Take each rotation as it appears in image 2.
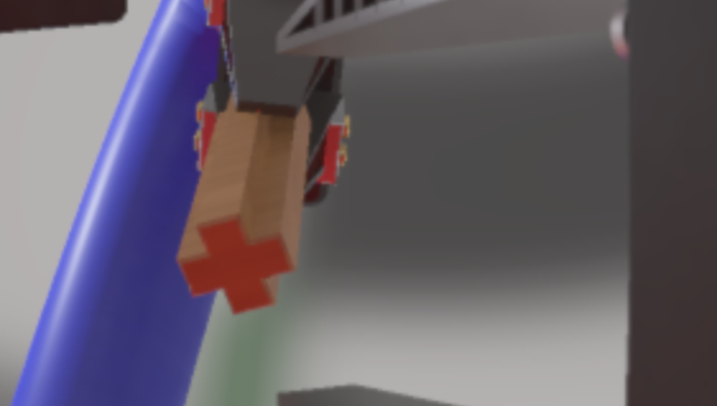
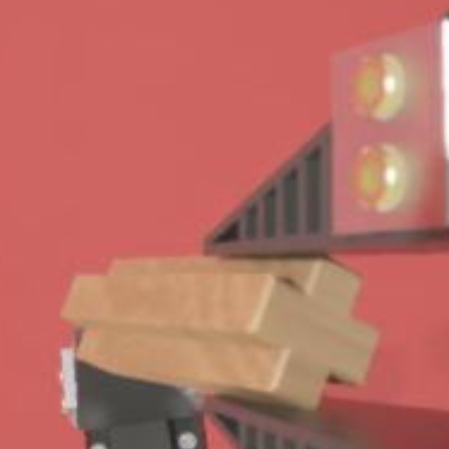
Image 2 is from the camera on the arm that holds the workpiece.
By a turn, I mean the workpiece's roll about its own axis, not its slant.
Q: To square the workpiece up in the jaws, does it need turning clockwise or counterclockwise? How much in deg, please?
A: counterclockwise, 24°
